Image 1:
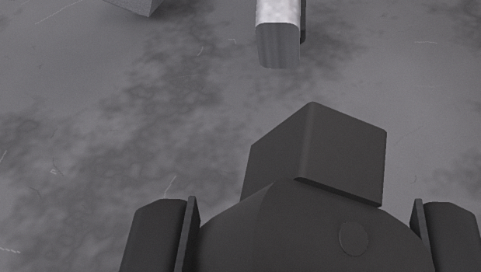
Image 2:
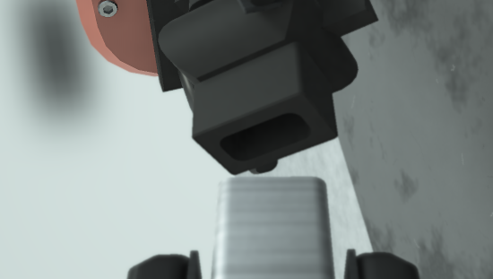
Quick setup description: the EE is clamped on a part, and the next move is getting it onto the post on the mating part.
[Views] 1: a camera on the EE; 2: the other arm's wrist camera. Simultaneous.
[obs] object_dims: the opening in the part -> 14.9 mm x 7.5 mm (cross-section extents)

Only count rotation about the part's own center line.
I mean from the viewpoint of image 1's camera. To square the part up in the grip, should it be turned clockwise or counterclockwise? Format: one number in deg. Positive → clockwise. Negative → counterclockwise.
-29
